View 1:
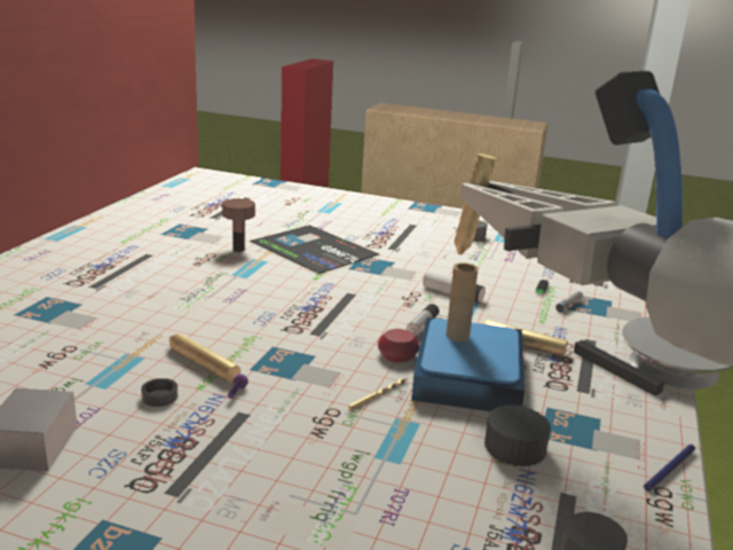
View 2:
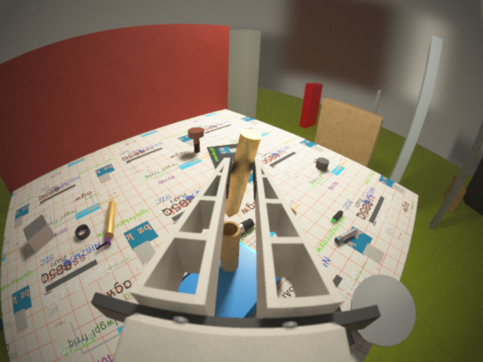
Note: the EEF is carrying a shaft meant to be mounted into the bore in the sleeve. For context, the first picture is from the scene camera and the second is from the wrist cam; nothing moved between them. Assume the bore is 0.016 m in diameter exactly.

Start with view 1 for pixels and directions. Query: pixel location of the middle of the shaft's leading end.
(459, 254)
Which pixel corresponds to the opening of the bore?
(465, 267)
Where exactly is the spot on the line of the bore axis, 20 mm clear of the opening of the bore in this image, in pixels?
(468, 244)
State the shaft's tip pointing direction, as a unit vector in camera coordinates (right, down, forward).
[-0.22, 0.92, 0.31]
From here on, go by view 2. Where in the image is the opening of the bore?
(229, 228)
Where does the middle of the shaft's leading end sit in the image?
(228, 215)
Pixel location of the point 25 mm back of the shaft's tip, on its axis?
(234, 195)
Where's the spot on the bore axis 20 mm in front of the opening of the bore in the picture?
(229, 213)
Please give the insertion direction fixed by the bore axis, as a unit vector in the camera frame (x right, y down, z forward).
[-0.04, 0.81, 0.59]
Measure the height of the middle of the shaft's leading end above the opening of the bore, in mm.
7.7 mm
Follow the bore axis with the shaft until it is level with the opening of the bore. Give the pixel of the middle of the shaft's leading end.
(229, 221)
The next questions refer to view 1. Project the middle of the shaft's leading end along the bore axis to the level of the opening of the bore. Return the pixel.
(458, 262)
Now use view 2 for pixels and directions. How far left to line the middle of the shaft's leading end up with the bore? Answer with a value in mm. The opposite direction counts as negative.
-0.3
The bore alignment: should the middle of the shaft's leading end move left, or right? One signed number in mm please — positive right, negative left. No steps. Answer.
0.3
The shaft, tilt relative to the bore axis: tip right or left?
Left
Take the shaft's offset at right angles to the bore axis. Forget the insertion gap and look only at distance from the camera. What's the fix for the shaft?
Move it toward the camera.
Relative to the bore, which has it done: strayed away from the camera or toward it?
away
